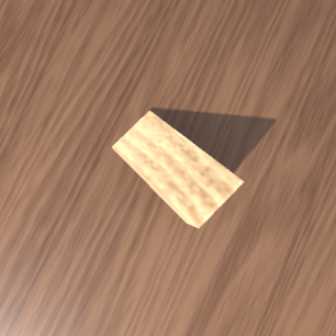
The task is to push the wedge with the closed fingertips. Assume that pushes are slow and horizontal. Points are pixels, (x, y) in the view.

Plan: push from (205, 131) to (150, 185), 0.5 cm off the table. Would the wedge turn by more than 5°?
Yes
